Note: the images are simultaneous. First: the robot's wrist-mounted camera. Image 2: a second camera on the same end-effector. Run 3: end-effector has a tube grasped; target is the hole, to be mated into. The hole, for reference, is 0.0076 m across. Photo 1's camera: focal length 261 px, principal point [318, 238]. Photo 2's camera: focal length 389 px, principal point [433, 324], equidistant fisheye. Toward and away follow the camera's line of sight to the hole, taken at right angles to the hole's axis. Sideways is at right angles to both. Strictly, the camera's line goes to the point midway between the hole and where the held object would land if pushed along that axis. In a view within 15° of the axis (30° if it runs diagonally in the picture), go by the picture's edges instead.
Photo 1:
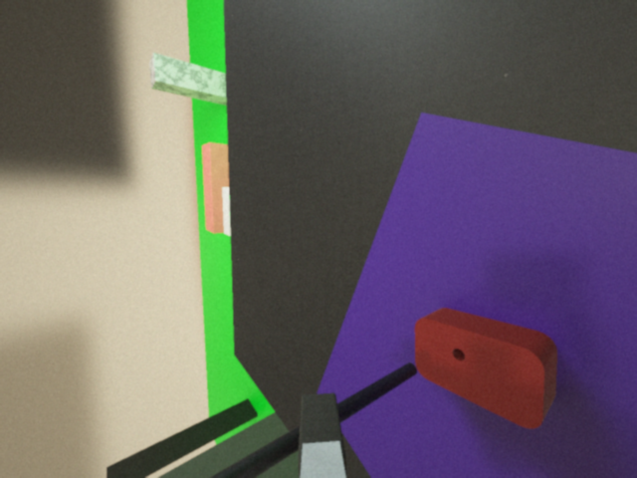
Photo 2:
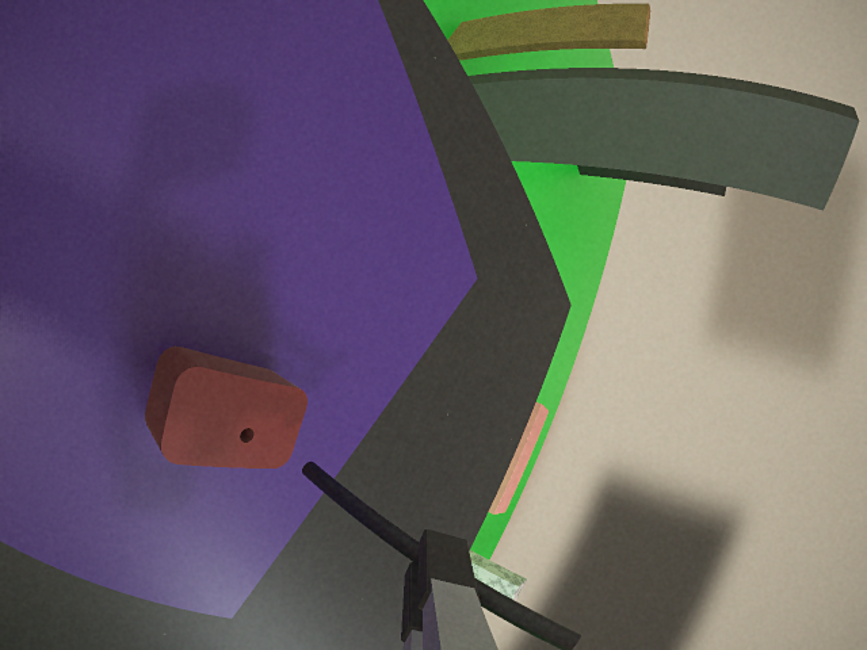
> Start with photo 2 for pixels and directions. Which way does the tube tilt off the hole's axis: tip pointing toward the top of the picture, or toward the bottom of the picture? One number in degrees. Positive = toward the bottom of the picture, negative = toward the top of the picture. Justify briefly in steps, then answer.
Tip at [308, 468]
50 mm back along its center line: [394, 536]
If it were straight, that would be at [396, 531]
The difference has a component of 5.1 px toward the bottom of the picture
At about 2.74 px/mm, that's 5.1 / 2.74 = 1.9 mm
Its rear end leans asin(1.9 / 50) = 2° that way, so its tip points toward the top of the picture
Answer: -2
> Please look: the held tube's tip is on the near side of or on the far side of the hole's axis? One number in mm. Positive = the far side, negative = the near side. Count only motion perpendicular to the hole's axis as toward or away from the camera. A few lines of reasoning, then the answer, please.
Photo 2: tip at [308, 468], hole at [247, 435]
Photo 1: tip at [411, 368], hole at [458, 354]
Let g be the gap along the axis, d the offset away from photo 2's camera, and s the offset downward in photo 2
s ≈ -7.1 mm
In photo 2 it looks 28.4 mm out along the axis: 0.63 g + 0.77 d + 0.02 s = 28.4
In photo 1 it looks -8.8 mm across the axis (down is positive): -0.99 d - 0.14 s = -8.8
Solving: g = 33.2 mm, d = 9.9 mm
Answer: 9.9
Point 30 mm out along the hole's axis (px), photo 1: [434, 374]
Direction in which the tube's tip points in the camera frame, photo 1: [0.79, -0.05, 0.61]
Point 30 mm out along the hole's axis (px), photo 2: [281, 467]
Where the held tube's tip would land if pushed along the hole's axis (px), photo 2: [268, 435]
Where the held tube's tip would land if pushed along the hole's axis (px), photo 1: [439, 349]
